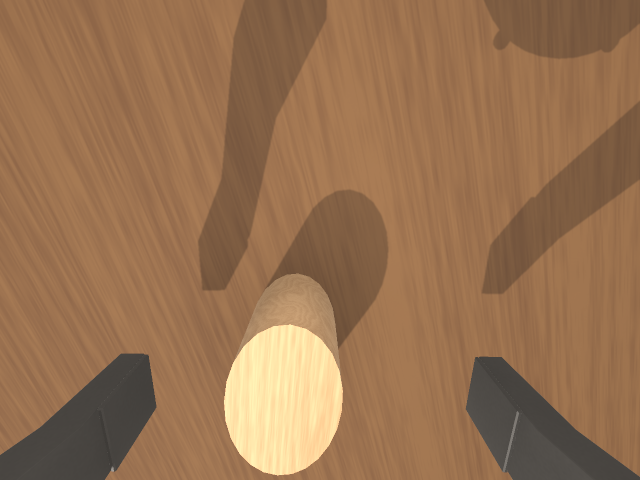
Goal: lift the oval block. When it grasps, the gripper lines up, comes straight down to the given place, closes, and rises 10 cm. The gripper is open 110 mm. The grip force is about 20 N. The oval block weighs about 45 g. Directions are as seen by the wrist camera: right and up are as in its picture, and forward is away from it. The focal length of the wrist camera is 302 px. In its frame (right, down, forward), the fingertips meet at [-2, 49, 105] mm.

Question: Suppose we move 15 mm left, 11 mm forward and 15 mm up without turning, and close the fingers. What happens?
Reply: It's held firmly, and lifts cleanly.
